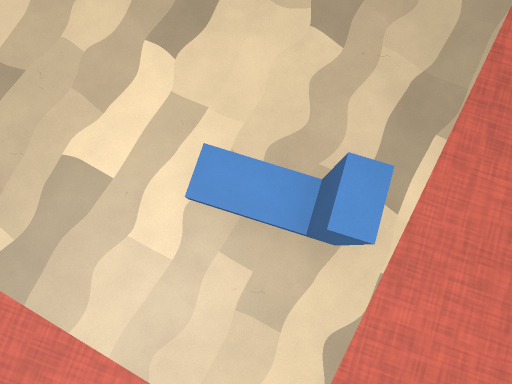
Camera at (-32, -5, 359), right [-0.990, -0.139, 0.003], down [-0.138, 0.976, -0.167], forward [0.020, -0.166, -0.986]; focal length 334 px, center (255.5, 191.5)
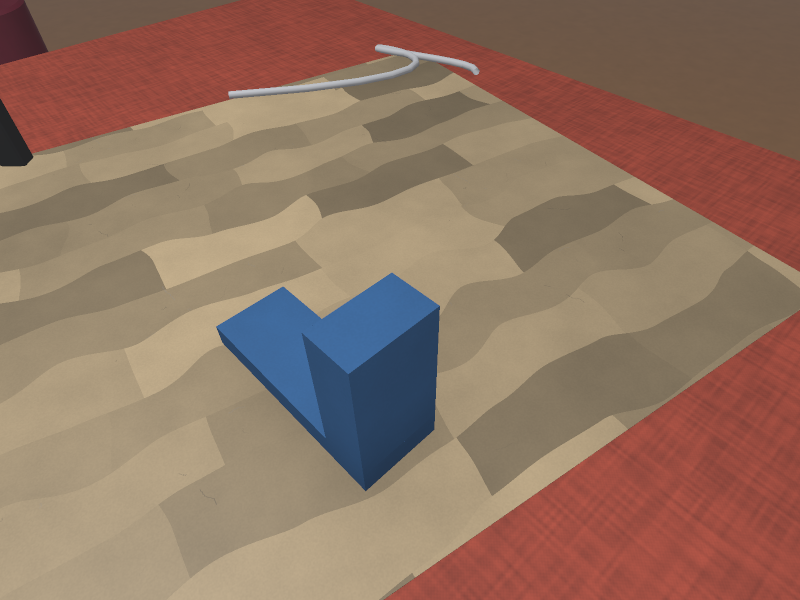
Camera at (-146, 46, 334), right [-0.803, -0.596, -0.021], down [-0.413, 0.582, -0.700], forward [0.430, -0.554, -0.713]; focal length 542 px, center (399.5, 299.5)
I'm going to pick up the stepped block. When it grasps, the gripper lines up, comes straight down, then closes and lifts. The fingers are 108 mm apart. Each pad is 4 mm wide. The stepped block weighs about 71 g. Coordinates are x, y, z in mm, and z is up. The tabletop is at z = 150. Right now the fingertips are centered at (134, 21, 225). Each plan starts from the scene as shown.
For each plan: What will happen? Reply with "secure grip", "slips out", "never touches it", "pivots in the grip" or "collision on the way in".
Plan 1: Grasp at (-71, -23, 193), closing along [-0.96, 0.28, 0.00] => secure grip
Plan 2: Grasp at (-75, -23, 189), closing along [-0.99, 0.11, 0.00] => secure grip
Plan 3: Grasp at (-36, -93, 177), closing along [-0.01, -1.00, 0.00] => never touches it
